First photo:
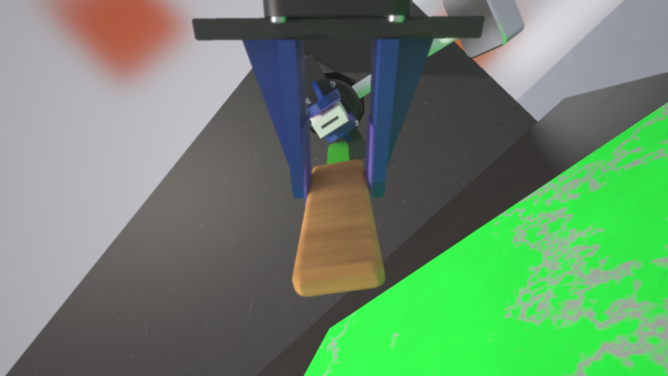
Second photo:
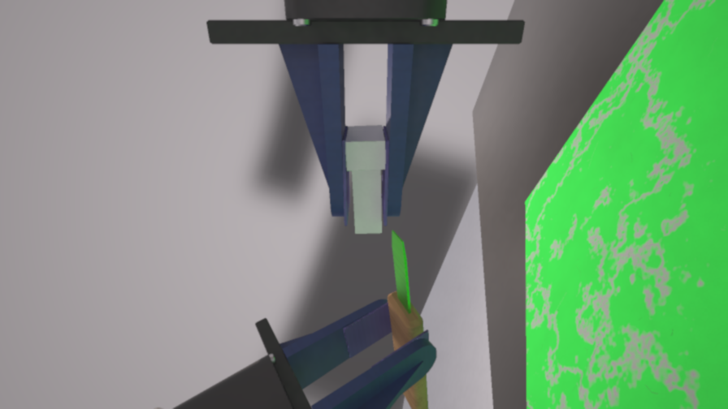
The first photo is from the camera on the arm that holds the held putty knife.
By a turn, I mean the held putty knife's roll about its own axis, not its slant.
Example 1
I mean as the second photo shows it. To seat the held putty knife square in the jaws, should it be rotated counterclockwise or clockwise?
counterclockwise

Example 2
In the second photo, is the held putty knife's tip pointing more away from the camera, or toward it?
toward
